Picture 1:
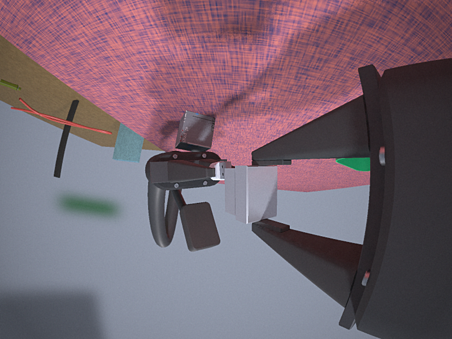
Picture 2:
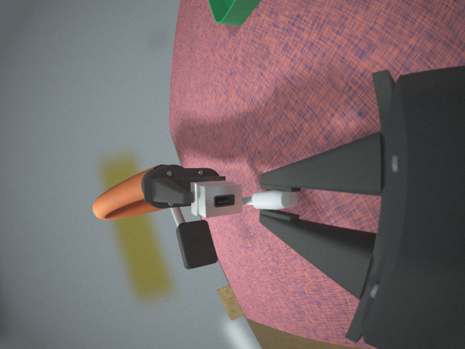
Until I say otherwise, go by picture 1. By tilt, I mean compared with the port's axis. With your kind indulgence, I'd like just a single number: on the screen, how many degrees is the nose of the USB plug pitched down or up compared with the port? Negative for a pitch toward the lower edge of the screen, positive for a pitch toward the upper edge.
+2°
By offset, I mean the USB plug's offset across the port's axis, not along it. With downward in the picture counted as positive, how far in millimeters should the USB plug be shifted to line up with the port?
+11.9 mm
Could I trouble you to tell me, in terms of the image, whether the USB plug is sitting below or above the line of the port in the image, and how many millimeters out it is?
Above, 11.9 mm
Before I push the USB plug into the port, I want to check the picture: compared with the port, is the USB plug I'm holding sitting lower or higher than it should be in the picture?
higher
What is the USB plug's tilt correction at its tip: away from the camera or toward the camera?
The tip needs 9° away from the camera.
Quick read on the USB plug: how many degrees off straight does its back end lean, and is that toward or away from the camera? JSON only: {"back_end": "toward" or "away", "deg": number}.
{"back_end": "away", "deg": 9}
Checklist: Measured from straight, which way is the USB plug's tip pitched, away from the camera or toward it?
The tip is pitched 9° toward the camera.
